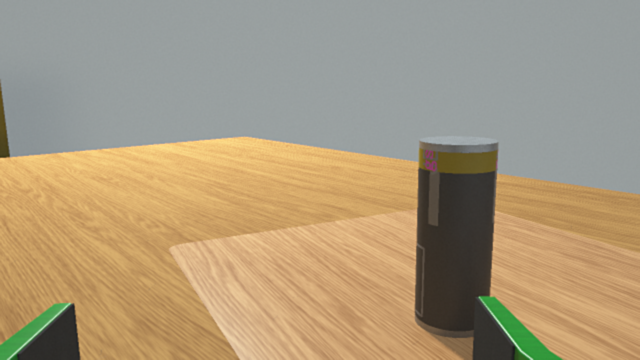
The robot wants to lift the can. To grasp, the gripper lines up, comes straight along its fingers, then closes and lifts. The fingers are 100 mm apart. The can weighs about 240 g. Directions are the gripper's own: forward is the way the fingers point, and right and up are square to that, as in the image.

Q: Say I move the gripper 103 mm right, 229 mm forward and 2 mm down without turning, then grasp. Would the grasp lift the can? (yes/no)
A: yes

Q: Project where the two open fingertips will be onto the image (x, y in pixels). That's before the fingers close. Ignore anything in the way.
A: [375, 176] and [518, 174]

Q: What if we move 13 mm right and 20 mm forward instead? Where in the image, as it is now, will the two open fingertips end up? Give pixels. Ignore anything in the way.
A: [154, 303] and [495, 297]

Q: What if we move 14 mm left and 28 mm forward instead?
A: [75, 293] and [401, 288]

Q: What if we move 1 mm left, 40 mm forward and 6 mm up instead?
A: [128, 261] and [433, 257]

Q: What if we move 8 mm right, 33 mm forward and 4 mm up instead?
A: [152, 273] and [468, 268]

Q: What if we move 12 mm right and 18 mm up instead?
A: [118, 270] and [523, 264]

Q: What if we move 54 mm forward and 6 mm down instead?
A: [148, 280] and [426, 276]

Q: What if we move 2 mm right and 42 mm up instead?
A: [69, 174] and [490, 168]
